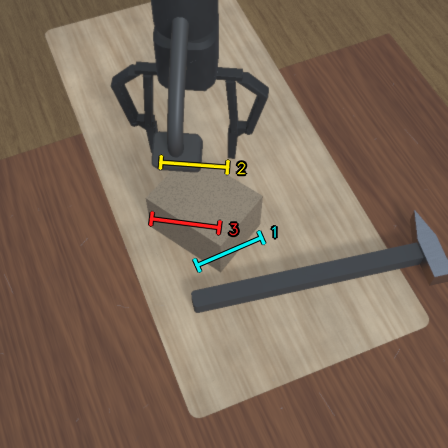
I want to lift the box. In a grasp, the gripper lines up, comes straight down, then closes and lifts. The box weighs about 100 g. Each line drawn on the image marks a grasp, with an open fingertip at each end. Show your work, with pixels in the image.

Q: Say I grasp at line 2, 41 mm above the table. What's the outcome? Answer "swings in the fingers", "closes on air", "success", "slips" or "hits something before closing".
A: Open fingertips: (160, 162) and (227, 167)
Way in: clear.
The fingers overlap it by 17 mm from their tips.
They meet a corner or a slope.
That's too steep for friction to hold.
Answer: slips
